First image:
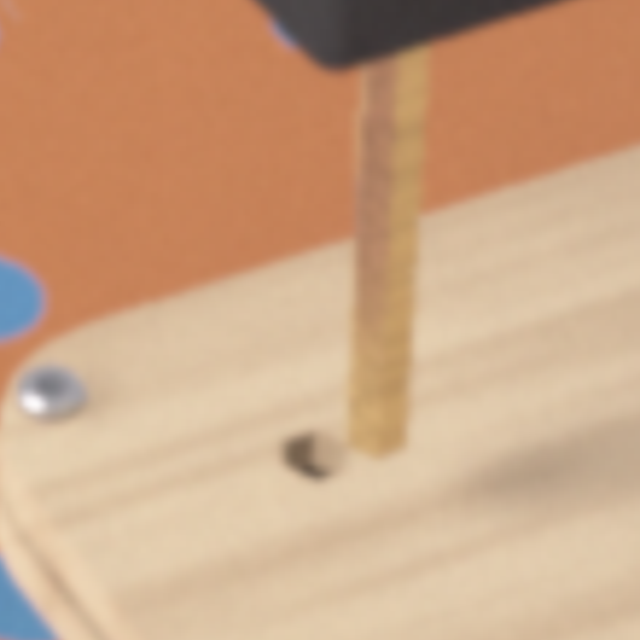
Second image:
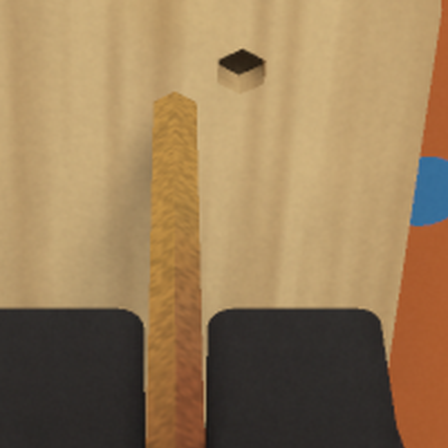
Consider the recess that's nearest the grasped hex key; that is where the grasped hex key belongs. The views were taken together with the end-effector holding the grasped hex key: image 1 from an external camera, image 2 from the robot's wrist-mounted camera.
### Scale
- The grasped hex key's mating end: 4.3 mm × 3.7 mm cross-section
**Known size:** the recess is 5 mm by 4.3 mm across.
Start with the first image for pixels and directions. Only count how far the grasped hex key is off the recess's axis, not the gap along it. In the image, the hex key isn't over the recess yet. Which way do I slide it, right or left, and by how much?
Left, 3.5 mm

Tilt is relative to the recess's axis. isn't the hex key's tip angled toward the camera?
no

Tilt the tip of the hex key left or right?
Left

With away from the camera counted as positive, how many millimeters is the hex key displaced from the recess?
-4.8 mm

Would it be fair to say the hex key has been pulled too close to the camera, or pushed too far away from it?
pulled
